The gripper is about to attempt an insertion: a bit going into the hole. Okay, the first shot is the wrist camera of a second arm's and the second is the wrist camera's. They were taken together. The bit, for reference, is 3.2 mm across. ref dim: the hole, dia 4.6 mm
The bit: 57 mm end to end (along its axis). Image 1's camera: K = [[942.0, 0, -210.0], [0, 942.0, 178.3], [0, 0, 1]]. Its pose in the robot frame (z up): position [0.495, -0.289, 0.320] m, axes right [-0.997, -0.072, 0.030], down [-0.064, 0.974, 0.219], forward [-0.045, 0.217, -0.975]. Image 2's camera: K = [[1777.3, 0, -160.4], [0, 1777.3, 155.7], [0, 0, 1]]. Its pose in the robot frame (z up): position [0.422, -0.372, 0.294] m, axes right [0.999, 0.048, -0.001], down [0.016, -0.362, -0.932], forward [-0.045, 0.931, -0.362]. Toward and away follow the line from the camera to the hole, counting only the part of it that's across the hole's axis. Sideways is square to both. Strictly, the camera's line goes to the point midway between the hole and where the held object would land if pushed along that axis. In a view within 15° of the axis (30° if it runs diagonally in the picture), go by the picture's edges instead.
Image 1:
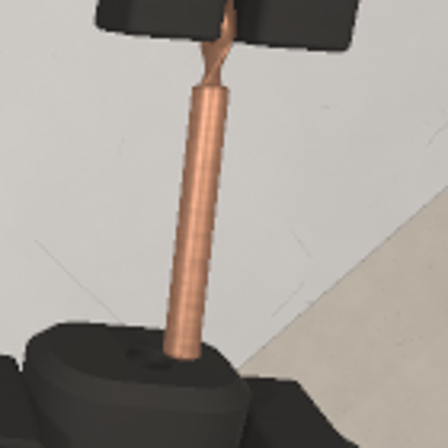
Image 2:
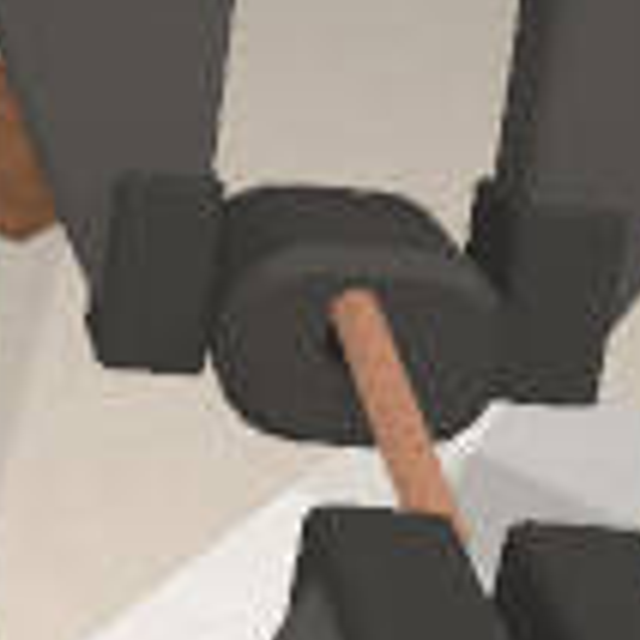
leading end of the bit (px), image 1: [180, 356]
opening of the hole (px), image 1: [149, 357]
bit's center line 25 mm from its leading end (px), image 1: [210, 90]
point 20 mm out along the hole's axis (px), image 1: [189, 164]
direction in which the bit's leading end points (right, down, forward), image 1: [-0.07, 0.99, 0.10]
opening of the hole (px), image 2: [356, 346]
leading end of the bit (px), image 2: [353, 306]
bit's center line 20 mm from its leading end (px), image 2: [420, 485]
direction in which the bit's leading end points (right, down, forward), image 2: [0.05, -0.47, 0.88]
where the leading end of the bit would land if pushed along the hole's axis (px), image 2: [346, 295]
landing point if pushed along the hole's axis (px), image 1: [175, 378]
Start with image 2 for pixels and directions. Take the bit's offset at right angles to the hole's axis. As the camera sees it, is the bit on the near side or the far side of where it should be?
the near side
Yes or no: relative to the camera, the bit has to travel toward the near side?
No
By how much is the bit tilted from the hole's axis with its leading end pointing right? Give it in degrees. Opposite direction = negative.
6
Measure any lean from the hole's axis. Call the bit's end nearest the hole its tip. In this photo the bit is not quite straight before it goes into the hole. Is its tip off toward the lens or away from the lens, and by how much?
Toward the lens, 10°
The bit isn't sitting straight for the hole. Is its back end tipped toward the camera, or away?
Away
